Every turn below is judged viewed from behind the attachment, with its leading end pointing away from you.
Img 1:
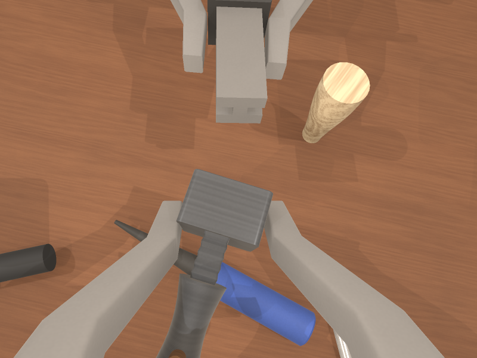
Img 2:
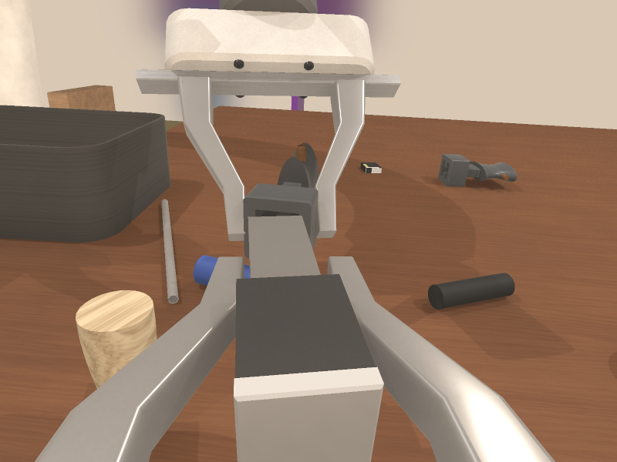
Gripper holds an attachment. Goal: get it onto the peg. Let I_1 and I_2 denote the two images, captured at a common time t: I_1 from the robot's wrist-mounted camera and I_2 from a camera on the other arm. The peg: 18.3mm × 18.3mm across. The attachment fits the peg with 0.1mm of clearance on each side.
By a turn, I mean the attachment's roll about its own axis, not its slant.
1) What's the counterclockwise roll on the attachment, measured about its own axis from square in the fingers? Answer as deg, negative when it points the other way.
0.5
